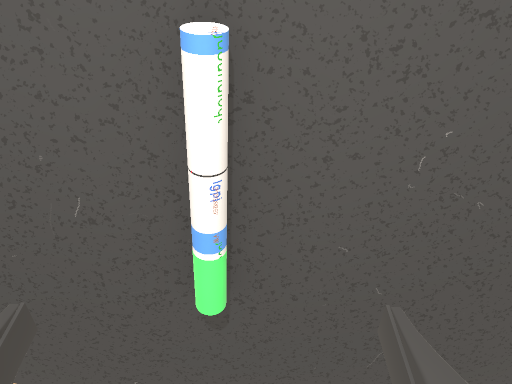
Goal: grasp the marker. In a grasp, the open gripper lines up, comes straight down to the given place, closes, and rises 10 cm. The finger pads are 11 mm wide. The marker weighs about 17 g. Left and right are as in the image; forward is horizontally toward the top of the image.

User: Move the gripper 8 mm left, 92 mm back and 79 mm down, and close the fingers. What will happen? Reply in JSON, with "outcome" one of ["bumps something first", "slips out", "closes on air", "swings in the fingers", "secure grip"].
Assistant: {"outcome": "secure grip"}
